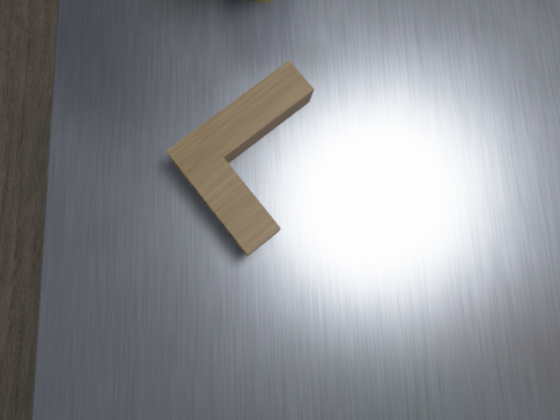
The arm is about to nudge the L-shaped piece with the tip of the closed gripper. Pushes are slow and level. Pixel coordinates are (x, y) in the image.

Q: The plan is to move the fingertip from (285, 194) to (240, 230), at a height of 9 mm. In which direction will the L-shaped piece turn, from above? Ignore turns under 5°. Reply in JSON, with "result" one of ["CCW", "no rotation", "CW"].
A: {"result": "CW"}
